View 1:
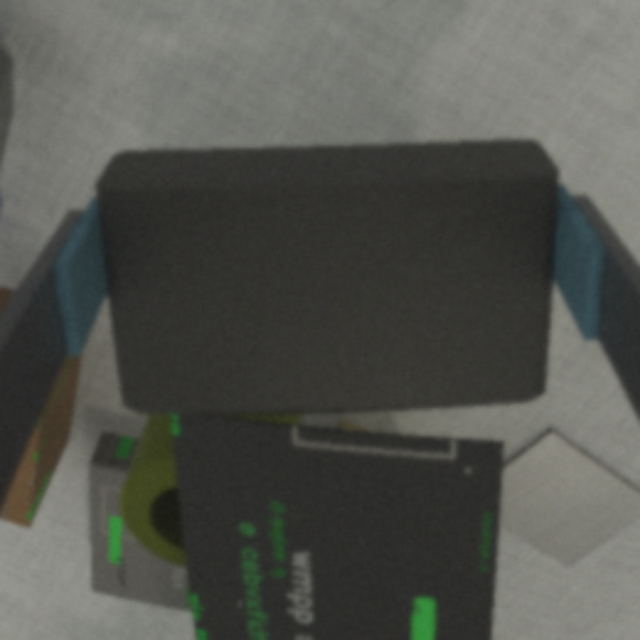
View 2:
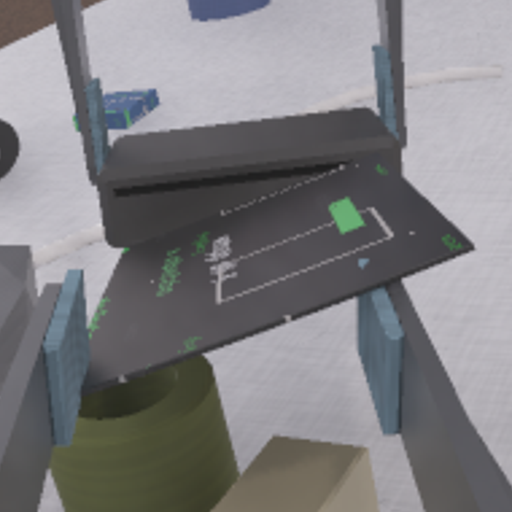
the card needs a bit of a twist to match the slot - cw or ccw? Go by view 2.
cw
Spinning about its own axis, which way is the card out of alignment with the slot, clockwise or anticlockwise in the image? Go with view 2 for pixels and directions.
It's out anticlockwise.
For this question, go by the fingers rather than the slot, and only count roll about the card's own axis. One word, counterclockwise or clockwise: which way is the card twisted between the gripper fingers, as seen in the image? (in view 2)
counterclockwise
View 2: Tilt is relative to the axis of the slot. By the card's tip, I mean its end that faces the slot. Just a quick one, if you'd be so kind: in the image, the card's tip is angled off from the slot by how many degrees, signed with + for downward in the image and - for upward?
+5°
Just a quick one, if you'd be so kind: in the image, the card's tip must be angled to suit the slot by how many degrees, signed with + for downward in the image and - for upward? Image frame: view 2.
-5°
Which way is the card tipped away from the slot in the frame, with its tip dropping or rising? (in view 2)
dropping
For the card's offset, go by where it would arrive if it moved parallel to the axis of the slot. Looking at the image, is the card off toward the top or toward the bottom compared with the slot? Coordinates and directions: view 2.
It's off toward the bottom of the image.
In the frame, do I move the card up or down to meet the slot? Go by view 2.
up
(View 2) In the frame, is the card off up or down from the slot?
down
